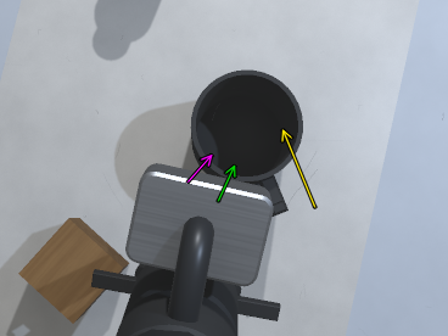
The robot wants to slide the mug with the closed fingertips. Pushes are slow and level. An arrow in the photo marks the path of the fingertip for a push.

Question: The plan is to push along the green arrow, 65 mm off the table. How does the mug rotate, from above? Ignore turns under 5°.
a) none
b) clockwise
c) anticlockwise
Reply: a
